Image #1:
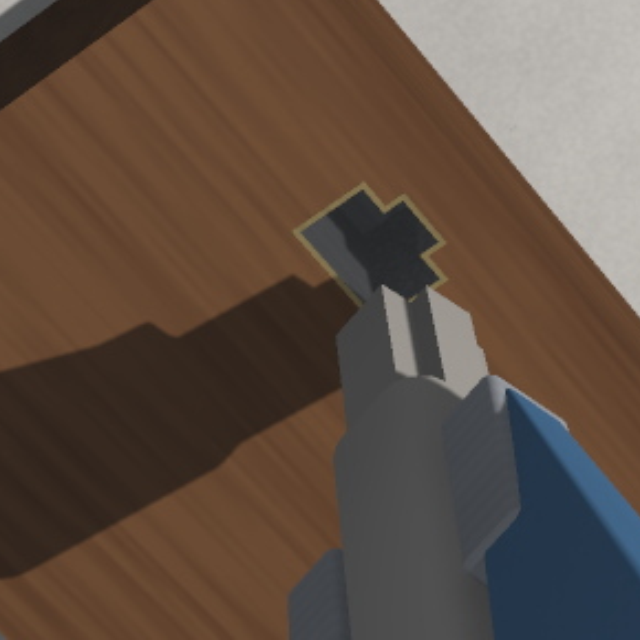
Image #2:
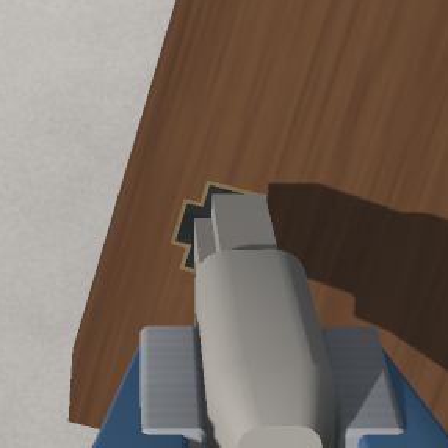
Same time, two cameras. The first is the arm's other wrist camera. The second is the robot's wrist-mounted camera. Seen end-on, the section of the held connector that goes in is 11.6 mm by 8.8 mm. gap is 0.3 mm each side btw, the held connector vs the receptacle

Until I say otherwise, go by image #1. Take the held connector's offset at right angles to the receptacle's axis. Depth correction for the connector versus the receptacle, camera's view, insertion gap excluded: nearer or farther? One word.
nearer
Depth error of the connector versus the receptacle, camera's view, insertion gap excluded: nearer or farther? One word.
farther
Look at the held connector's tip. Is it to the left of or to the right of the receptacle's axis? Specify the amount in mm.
2.2 mm right
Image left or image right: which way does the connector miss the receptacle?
Image right
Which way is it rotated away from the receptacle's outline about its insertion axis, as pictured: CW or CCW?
CCW
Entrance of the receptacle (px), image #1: (370, 255)
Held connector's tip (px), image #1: (409, 340)
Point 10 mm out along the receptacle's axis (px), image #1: (380, 318)
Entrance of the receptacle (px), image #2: (223, 232)
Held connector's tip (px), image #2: (237, 235)
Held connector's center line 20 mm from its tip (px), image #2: (254, 327)
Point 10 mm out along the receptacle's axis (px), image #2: (229, 273)
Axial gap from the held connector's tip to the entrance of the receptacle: 8.4 mm
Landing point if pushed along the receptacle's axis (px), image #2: (231, 202)
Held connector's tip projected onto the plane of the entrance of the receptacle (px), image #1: (399, 287)
